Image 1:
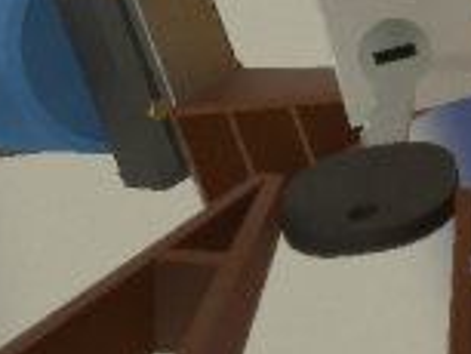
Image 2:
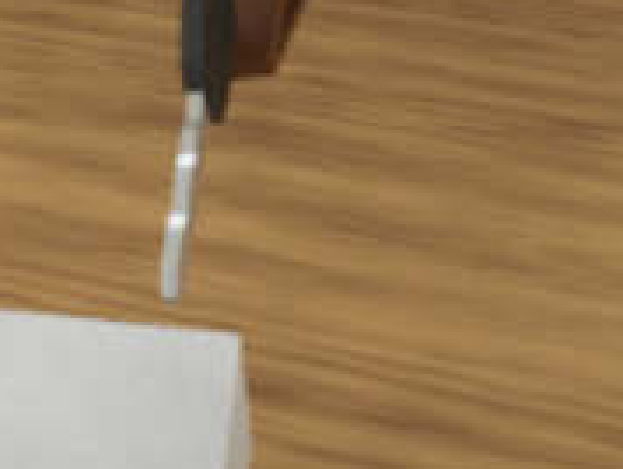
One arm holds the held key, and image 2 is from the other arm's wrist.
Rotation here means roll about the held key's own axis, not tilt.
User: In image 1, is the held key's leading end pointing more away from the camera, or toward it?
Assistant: away
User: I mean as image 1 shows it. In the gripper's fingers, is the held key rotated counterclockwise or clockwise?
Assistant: counterclockwise
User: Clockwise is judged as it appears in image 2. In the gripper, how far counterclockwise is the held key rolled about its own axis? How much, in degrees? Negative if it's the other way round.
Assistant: -13
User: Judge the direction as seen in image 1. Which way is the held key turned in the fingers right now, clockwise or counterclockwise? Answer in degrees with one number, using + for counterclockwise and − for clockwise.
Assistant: +13
